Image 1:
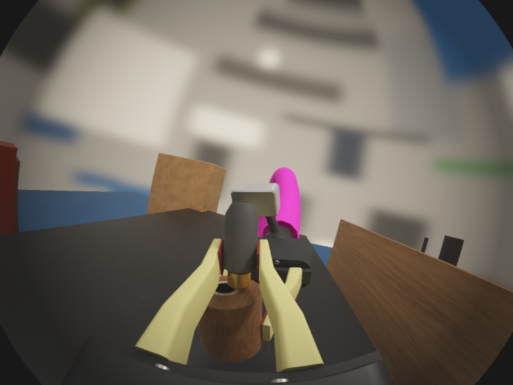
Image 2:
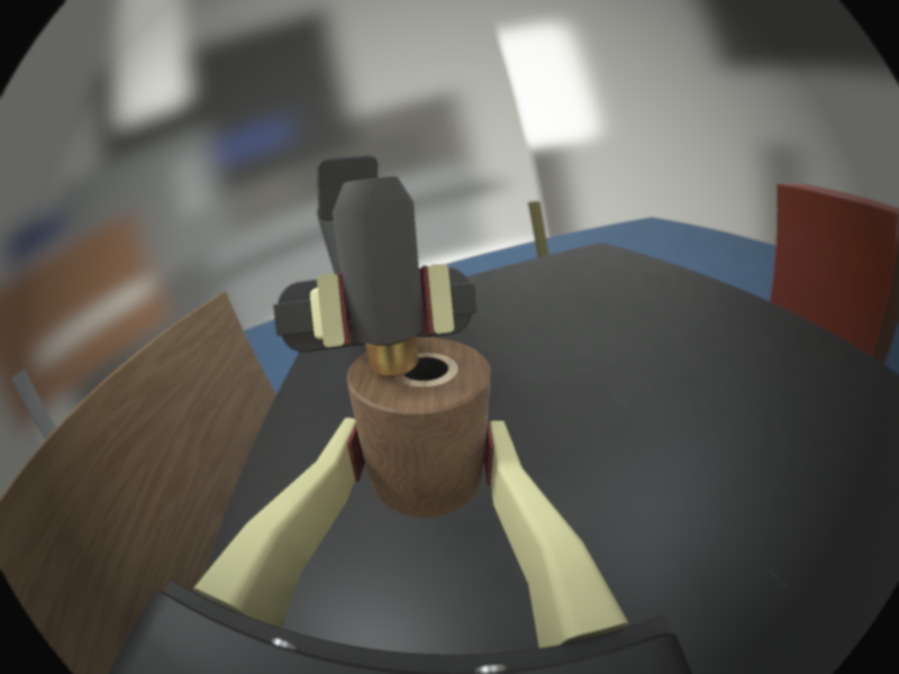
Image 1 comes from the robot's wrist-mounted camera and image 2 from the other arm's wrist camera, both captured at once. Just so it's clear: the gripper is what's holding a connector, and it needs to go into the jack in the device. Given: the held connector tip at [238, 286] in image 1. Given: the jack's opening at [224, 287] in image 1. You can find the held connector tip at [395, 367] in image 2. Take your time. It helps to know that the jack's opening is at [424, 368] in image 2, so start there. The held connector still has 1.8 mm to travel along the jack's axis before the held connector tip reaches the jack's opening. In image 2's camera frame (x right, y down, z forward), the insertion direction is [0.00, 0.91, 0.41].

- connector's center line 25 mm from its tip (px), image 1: [240, 250]
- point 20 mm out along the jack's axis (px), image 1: [223, 260]
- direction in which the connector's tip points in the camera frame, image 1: [-0.06, 1.00, -0.06]
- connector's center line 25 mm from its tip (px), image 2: [383, 290]
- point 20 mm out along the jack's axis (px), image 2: [422, 308]
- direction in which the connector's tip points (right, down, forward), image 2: [0.05, 0.89, 0.45]
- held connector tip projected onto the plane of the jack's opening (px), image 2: [395, 372]
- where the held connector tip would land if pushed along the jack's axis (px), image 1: [238, 288]
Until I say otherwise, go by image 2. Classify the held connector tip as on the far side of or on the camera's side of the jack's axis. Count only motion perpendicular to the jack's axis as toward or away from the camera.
camera's side
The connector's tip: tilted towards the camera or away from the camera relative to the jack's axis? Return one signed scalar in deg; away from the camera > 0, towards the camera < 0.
2
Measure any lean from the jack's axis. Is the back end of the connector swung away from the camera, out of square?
No
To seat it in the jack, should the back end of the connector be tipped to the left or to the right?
right
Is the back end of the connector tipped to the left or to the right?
left
